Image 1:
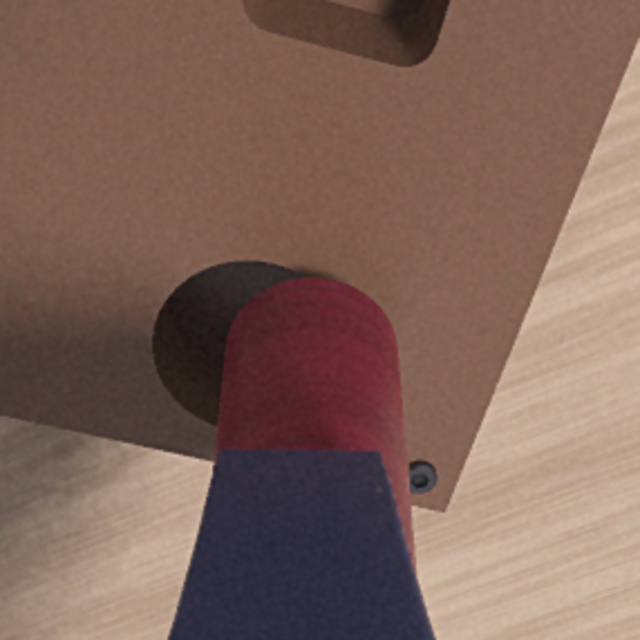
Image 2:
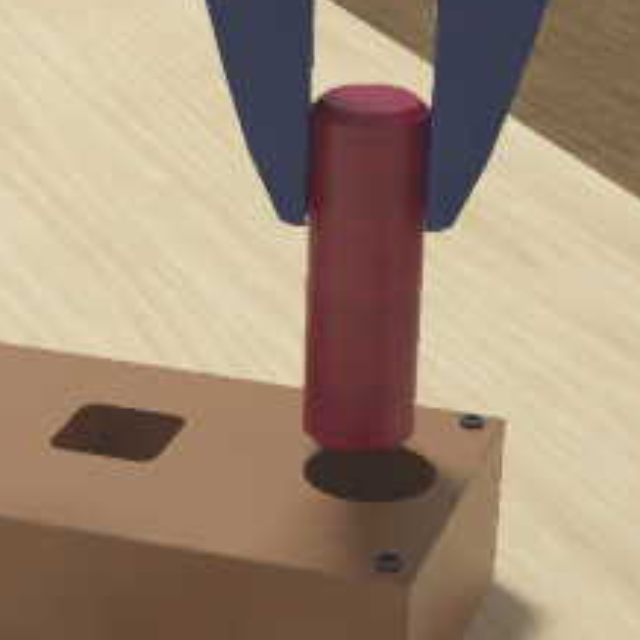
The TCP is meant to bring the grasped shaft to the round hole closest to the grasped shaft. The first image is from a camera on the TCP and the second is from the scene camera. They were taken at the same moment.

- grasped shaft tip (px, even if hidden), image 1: (311, 347)
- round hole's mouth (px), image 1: (250, 350)
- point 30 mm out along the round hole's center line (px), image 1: (239, 491)
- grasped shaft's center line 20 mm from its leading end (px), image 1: (310, 438)
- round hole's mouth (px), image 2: (370, 472)
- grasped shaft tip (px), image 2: (357, 435)
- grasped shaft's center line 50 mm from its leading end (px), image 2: (368, 176)
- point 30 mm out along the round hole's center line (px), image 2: (376, 320)
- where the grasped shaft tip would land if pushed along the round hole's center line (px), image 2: (357, 453)
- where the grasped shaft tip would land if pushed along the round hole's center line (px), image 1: (312, 332)

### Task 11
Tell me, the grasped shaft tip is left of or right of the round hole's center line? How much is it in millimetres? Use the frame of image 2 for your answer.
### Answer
left, 2.5 mm

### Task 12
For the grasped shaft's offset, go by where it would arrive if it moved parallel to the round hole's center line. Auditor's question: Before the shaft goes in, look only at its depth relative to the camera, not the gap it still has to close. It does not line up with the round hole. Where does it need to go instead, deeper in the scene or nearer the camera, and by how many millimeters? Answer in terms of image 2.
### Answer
Nearer the camera, 7.7 mm

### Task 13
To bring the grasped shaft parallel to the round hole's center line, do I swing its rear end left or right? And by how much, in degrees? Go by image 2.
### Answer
0.0 degrees

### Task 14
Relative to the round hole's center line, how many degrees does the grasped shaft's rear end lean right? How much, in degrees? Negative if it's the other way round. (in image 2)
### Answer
0.0
